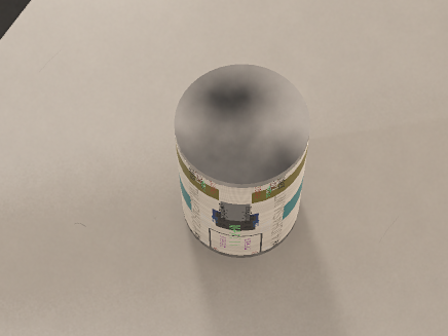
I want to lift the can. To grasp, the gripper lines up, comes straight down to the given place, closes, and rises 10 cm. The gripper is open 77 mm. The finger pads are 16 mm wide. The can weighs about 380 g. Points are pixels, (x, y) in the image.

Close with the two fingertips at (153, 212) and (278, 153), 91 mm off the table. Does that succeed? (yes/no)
no
